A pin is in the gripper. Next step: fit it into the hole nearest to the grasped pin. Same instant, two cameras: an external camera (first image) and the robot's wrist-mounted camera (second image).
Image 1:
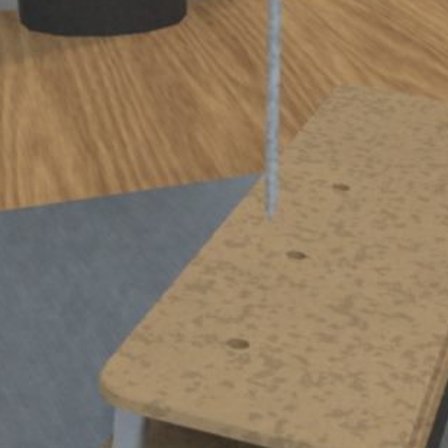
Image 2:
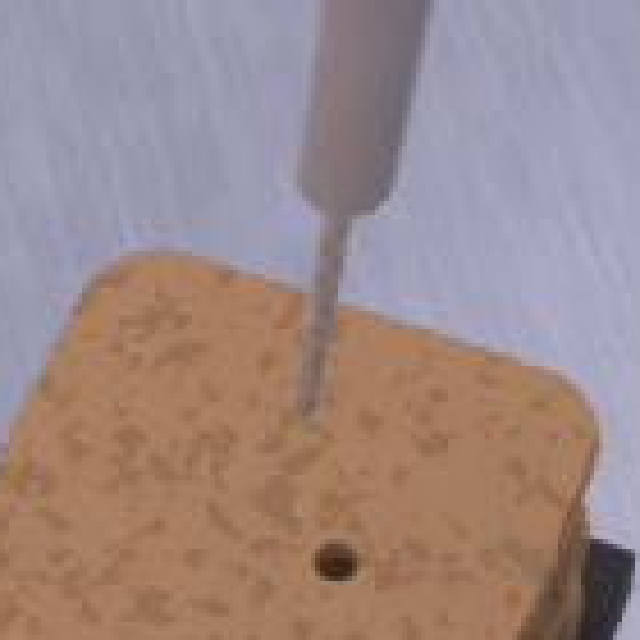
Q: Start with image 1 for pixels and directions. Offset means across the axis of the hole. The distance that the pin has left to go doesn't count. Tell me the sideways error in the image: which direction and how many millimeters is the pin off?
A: Right, 2 mm
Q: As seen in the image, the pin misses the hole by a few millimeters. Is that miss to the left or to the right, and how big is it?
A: To the right, 2 mm
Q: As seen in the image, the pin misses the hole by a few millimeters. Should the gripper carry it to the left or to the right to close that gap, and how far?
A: To the left, 2 mm
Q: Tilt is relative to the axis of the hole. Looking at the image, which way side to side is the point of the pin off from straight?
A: Right
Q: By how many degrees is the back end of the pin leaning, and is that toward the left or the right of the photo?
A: 7°, toward the left.
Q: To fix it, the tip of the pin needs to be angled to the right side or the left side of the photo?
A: It needs to be angled to the left side.
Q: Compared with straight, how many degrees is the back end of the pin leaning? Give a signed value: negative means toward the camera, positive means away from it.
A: +9°
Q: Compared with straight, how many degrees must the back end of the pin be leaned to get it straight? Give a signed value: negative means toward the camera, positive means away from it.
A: -9°
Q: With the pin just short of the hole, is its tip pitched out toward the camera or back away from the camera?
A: Out toward the camera
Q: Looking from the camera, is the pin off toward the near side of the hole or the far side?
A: Near side
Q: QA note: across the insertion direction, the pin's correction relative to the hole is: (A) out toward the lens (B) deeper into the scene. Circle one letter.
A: B
